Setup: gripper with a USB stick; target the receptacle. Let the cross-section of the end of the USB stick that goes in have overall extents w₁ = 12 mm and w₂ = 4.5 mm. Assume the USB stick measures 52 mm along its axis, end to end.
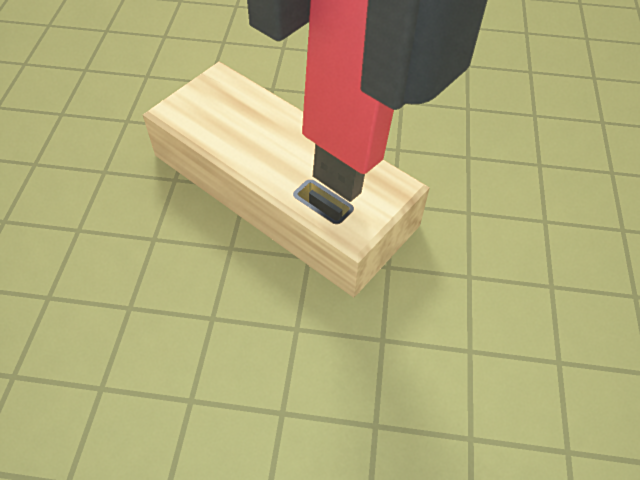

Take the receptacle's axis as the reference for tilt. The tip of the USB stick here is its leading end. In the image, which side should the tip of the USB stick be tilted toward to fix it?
Right
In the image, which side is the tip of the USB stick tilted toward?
Left
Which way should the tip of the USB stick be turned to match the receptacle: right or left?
Right
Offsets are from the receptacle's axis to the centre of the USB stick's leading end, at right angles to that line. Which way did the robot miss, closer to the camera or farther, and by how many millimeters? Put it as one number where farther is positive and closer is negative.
+1.4 mm
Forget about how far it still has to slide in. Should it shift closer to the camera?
Yes
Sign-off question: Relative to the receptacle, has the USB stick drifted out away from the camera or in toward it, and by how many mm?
Out away from the camera, 1.4 mm
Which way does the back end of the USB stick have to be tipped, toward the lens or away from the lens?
Toward the lens
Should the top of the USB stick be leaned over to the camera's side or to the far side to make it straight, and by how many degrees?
To the camera's side, 4 degrees.
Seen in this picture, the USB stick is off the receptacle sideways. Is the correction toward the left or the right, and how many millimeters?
Toward the left, 3.1 mm
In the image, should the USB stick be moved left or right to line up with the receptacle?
Left
